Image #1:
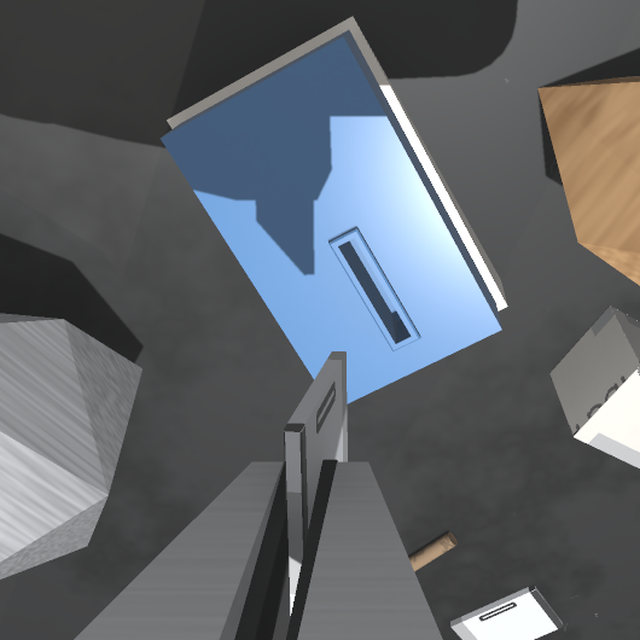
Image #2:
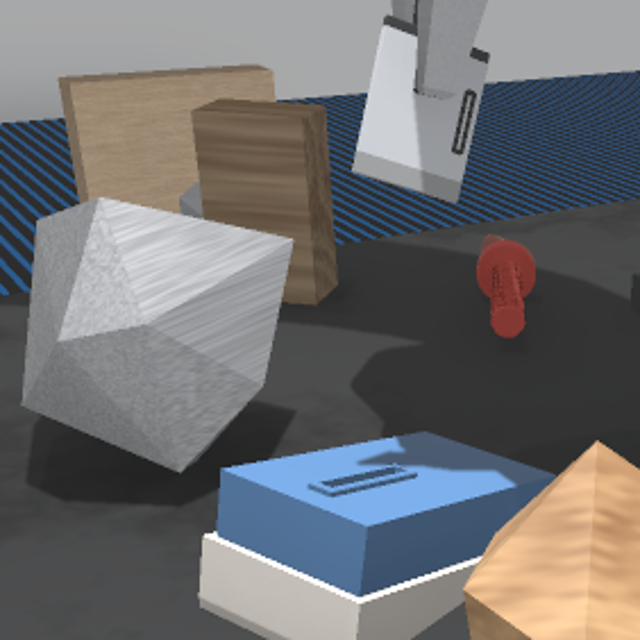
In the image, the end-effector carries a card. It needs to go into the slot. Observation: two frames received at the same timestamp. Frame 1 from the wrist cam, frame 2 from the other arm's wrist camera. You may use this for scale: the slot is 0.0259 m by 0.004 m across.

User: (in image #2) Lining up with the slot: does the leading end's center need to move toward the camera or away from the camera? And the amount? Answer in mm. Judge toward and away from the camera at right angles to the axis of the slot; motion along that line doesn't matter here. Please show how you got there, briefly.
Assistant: Image #2: leading end at x=405, y=188, slot at x=365, y=476
Image #1: leading end at x=340, y=427, slot at x=375, y=292
Let g be the gap along the axis, d the offset away from image #2's camera, and s the offset to the right in image #2
s ≈ 1.9 mm
In image #2 it looks 62.2 mm out along the axis: 0.96 g + 0.29 d = 62.2
In image #1 it looks -2.7 mm across the axis (right is positive): -0.97 d + 0.25 s = -2.7
Solving: g = 63.8 mm, d = 3.3 mm
So: Toward, 3.3 mm

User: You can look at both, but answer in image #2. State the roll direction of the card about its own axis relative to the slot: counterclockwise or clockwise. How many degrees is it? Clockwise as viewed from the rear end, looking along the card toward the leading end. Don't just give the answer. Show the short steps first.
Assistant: Across its leading end, its midline runs from x=353, y=172 to x=455, y=202
Matched to the slot, that would run from x=369, y=175 to x=438, y=200
So it's rolled about 28° clockwise
So: Clockwise, 28°

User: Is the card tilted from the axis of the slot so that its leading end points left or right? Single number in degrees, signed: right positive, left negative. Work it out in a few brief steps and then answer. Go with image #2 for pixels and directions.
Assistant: Leading end at x=405, y=188
10 mm back along its center line: x=415, y=140
If it were straight, that would be at x=410, y=139
The difference has a component of 5.1 px right
At about 4.8 px/mm, that's 5.1 / 4.8 = 1.1 mm
Its rear end leans asin(1.1 / 10) = 6° that way, so its leading end points left
So: -6

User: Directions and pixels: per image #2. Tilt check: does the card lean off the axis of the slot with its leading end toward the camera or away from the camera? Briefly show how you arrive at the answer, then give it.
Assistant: If it were straight, the card would be seen about 86° from end-on
It's seen about 94° from end-on
Its rear end leans 94 - 86 = 8° away from the camera, so its leading end points toward the camera
So: Toward

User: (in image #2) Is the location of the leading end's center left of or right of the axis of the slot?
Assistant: Right
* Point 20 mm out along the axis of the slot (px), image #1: x=370, y=328
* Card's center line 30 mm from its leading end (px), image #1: x=298, y=520
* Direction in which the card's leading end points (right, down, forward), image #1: [0.07, -0.22, 0.97]
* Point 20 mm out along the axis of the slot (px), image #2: x=374, y=390
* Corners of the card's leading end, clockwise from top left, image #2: x=351, y=172, x=355, y=172, x=457, y=203, x=453, y=202
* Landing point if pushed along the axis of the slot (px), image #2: x=373, y=473
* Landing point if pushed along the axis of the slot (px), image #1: x=364, y=279

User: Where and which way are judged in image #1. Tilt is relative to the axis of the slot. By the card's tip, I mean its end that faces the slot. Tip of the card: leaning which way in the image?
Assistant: Right

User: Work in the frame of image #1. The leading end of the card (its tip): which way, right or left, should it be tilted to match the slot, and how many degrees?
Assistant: Left, 6°

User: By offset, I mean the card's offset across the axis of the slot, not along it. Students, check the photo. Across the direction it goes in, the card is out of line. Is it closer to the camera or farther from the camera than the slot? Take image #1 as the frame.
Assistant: Closer

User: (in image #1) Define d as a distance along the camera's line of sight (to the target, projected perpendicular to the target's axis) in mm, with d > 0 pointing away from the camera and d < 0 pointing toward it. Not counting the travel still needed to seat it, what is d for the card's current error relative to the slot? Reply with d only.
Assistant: -2.6
